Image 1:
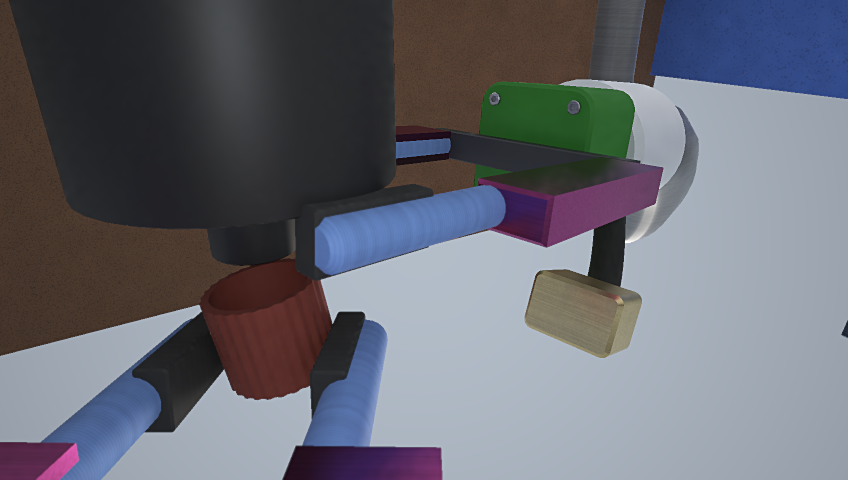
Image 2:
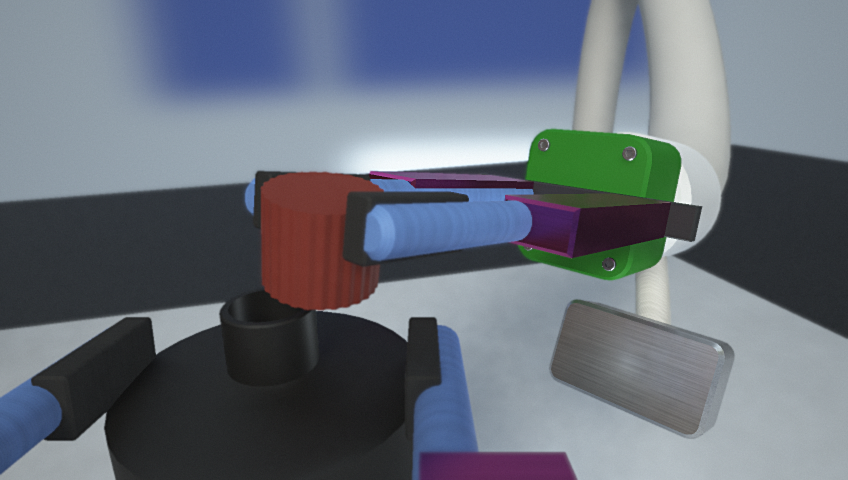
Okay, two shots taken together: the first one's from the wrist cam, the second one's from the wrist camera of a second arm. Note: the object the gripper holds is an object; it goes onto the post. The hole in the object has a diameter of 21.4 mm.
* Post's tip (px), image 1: [256, 248]
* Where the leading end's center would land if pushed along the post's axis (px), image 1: [257, 269]
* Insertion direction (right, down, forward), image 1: [0.00, -0.92, -0.39]
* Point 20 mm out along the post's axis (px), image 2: [258, 213]
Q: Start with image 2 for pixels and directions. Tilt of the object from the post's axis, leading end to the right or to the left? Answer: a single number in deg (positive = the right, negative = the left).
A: -5
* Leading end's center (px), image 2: [321, 278]
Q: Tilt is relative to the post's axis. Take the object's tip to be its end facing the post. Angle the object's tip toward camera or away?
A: toward
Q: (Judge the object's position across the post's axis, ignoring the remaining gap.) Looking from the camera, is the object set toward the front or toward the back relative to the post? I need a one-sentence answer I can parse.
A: It is set toward the back.
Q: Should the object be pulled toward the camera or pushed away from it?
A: pulled
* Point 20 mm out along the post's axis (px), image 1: [266, 321]
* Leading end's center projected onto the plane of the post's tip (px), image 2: [322, 293]
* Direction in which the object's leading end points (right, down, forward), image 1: [-0.16, -0.91, -0.38]
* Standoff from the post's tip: 4 mm
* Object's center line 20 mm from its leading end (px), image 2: [325, 194]
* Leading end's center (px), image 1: [259, 284]
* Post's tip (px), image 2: [268, 304]
